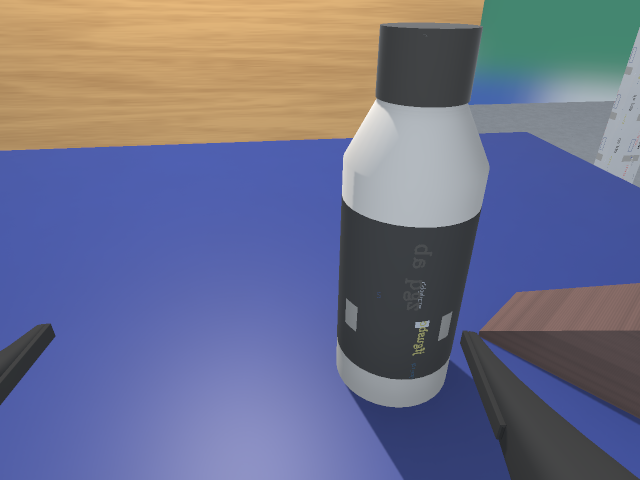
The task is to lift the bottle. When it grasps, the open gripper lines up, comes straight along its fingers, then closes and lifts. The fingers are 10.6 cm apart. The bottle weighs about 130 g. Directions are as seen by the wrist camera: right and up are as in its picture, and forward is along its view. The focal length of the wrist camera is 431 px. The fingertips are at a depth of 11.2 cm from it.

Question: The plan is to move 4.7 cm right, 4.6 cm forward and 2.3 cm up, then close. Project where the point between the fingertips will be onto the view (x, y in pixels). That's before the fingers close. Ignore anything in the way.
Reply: [402, 242]

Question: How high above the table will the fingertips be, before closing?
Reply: 5.8 cm

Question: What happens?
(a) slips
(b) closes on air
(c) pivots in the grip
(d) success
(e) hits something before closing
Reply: d

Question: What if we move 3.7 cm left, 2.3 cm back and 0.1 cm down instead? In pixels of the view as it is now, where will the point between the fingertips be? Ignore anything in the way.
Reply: [58, 362]

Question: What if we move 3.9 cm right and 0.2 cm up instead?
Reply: [407, 326]
